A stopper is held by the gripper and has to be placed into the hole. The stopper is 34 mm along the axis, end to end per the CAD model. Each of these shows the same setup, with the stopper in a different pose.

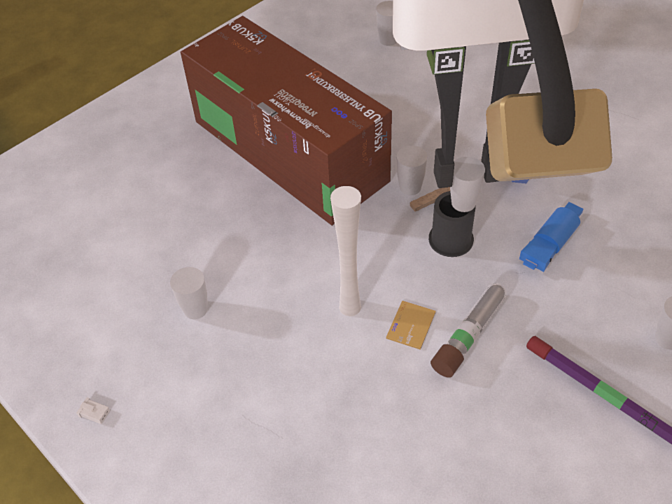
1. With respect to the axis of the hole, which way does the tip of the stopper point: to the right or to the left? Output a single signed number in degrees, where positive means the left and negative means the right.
0
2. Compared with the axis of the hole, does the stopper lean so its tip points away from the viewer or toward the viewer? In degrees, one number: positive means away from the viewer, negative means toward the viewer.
0
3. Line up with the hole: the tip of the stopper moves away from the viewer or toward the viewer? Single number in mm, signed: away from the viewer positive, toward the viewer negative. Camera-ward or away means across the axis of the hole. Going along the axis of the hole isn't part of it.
-2
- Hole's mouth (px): [454, 205]
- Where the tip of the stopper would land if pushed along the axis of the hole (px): [463, 204]
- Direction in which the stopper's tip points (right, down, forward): [0.04, 0.62, 0.78]
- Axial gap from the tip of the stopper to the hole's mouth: 2 mm

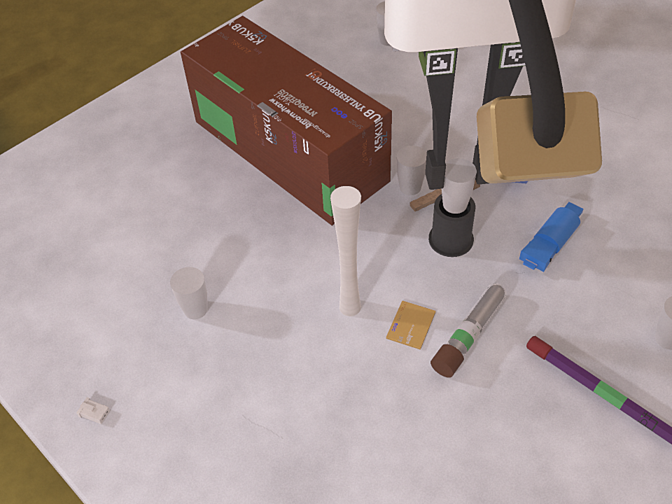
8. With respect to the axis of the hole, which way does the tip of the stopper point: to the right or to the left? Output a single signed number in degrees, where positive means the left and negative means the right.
1
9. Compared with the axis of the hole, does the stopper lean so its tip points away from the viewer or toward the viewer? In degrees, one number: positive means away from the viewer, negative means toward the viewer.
0
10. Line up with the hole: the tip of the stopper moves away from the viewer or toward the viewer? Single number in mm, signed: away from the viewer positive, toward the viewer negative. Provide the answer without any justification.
0
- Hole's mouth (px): [454, 205]
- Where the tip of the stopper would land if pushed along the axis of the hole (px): [454, 205]
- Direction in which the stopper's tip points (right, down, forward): [0.03, 0.62, 0.78]
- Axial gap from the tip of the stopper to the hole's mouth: 1 mm

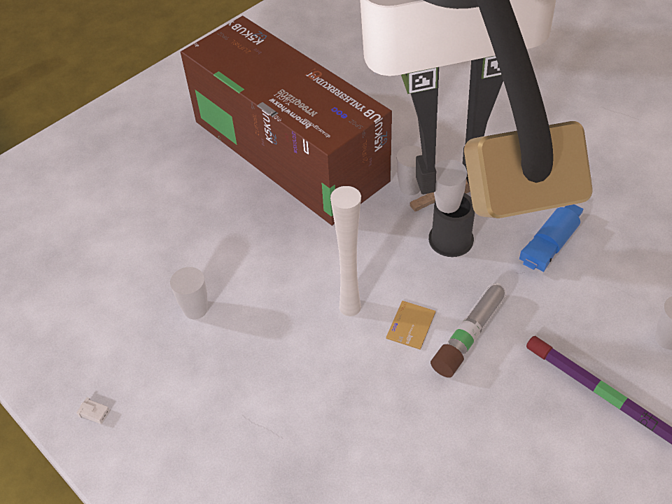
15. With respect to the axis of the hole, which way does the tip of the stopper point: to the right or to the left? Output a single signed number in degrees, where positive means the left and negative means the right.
-2
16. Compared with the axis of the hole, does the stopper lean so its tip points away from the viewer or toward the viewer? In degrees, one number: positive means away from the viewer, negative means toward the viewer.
5
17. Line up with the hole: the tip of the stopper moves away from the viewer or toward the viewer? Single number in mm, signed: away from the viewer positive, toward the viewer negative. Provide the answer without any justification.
-1
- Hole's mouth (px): [454, 205]
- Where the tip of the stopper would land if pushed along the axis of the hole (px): [447, 204]
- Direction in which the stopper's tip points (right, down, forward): [0.08, 0.55, 0.83]
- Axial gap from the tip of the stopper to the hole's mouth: 1 mm

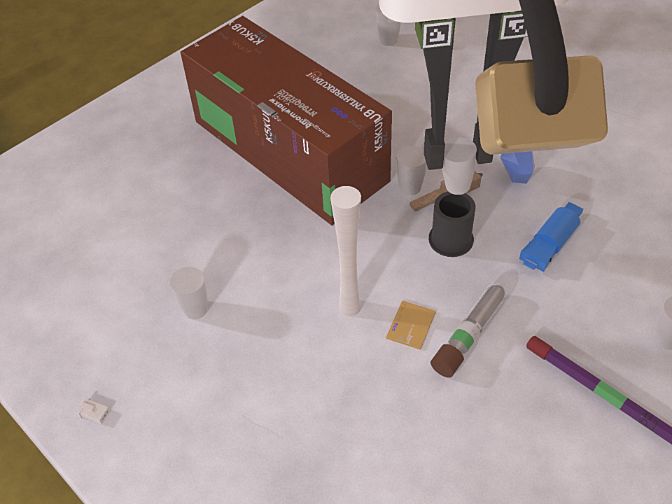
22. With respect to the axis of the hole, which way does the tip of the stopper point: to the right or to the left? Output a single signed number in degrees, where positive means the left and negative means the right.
-4
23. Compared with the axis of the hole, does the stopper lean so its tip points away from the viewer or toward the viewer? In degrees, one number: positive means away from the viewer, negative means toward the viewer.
1
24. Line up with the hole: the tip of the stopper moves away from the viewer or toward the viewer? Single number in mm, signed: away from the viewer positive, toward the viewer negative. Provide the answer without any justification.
2
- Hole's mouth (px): [454, 205]
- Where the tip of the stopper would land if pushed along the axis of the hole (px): [455, 208]
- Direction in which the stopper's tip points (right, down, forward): [0.11, 0.62, 0.78]
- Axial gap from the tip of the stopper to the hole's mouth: 22 mm

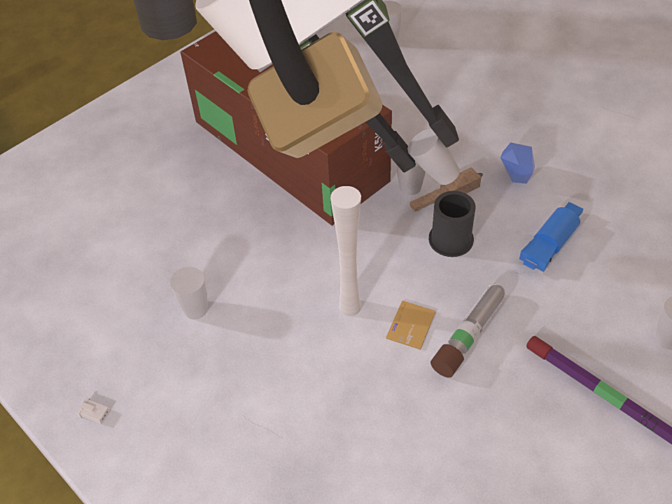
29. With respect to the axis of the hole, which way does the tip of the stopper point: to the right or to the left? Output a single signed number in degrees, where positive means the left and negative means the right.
-33
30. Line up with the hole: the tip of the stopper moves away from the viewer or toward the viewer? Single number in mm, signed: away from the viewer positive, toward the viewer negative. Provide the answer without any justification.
2
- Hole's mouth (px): [454, 205]
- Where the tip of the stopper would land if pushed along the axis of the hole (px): [445, 207]
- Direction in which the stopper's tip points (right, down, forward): [0.58, 0.56, 0.59]
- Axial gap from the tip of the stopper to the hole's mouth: 32 mm

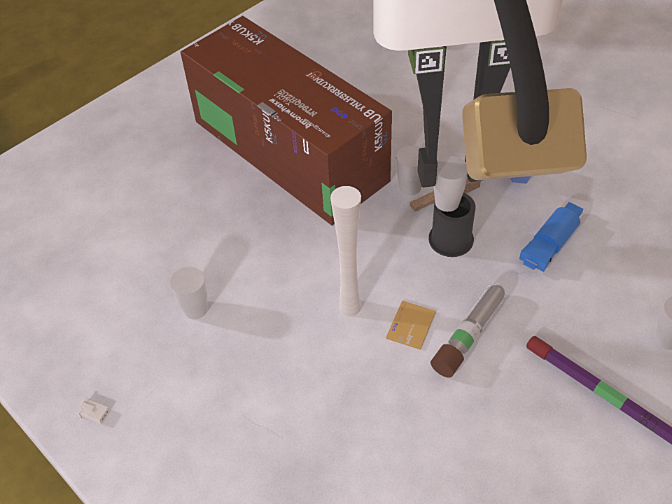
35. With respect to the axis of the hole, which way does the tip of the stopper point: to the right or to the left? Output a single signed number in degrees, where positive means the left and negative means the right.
1
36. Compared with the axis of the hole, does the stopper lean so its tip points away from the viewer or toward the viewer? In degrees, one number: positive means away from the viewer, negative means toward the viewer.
-2
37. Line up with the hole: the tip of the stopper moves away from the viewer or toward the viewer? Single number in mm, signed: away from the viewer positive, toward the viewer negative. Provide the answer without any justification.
-2
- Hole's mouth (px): [454, 205]
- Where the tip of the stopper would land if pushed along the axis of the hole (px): [446, 203]
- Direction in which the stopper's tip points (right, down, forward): [0.02, 0.65, 0.76]
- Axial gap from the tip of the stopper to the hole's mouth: 0 mm

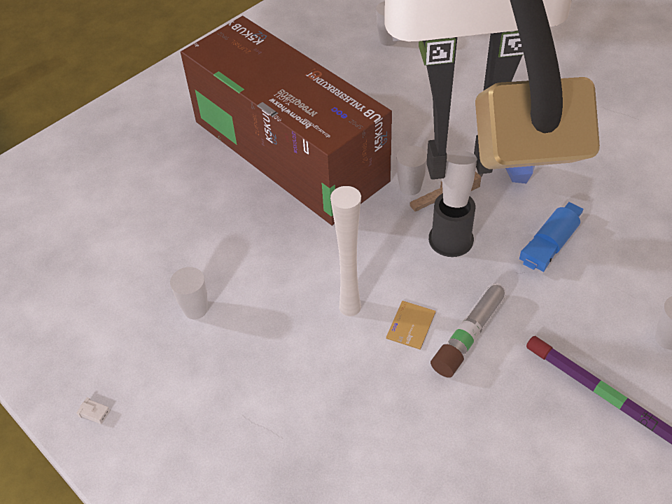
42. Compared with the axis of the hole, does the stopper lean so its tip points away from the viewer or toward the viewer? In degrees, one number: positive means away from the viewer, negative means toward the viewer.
-20
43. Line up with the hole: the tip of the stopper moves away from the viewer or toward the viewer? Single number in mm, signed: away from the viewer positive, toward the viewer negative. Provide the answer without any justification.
0
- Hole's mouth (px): [454, 205]
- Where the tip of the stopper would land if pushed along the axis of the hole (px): [454, 205]
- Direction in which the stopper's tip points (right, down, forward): [-0.02, 0.85, 0.53]
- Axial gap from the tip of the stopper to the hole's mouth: 4 mm

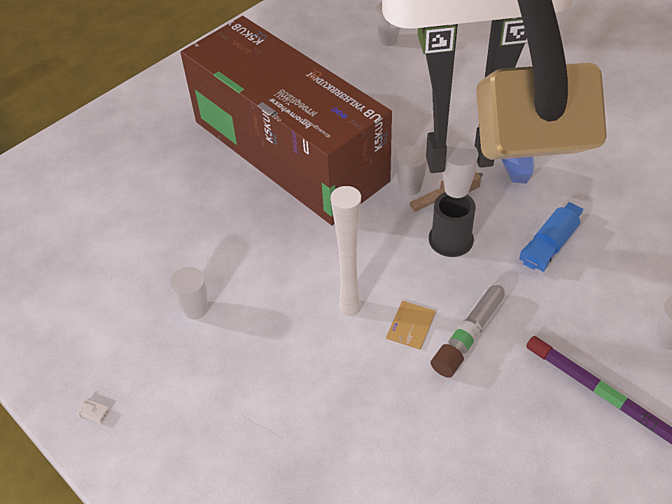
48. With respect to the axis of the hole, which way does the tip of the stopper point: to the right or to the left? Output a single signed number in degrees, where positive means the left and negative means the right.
0
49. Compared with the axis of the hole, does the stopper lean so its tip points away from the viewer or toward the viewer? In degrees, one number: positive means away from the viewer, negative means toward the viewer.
0
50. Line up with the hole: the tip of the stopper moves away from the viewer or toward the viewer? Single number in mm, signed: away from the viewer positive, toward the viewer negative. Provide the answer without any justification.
0
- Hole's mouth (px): [454, 205]
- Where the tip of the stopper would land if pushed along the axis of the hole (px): [454, 205]
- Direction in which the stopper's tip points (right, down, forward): [0.04, 0.62, 0.78]
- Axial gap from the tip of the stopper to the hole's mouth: 17 mm
